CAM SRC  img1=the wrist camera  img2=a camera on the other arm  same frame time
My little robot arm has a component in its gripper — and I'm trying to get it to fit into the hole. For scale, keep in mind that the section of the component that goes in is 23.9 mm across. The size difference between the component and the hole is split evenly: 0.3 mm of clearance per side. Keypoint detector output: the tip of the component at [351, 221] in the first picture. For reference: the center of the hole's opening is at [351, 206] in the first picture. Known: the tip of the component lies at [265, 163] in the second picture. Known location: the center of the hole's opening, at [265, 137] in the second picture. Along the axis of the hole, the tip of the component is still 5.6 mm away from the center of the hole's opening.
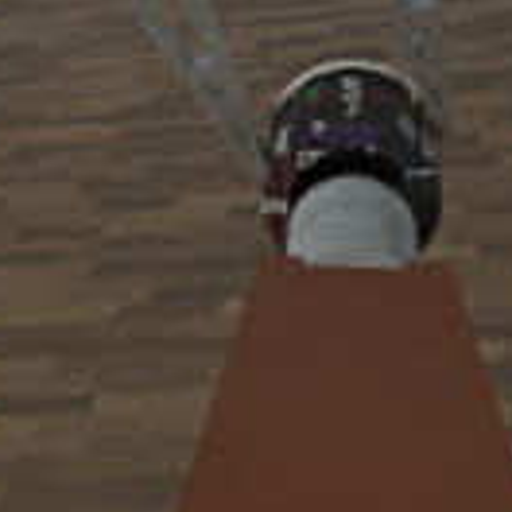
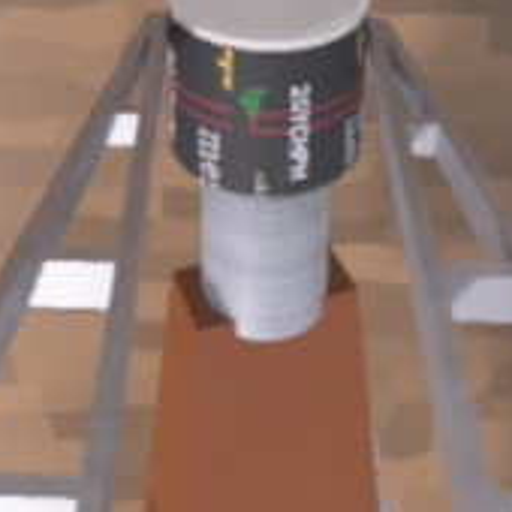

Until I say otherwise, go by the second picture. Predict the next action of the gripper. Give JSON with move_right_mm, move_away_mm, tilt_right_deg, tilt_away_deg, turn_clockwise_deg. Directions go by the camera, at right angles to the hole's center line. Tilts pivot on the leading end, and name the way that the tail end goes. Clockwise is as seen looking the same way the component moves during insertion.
{"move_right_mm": 0.0, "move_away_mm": 0.0, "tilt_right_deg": 0, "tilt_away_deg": 0, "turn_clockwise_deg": 0}
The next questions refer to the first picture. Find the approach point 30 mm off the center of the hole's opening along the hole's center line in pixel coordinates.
[352, 292]
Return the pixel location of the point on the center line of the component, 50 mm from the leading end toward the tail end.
[352, 381]
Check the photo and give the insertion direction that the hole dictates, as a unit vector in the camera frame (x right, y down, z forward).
[0.05, -0.52, 0.85]
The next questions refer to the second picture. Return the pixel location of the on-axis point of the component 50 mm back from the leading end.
[262, 379]
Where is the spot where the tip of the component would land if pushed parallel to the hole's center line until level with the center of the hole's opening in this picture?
[265, 137]
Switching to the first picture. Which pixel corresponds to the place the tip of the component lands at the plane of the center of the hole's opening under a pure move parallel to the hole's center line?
[351, 206]
